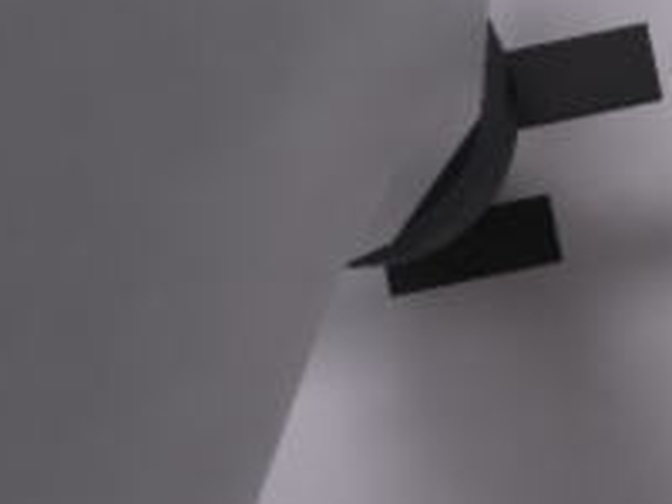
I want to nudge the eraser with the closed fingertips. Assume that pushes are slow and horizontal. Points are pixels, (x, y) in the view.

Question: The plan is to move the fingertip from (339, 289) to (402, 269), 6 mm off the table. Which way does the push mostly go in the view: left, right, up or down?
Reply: right

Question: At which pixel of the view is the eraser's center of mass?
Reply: (472, 245)

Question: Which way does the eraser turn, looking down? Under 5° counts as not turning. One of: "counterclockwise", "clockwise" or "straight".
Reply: straight
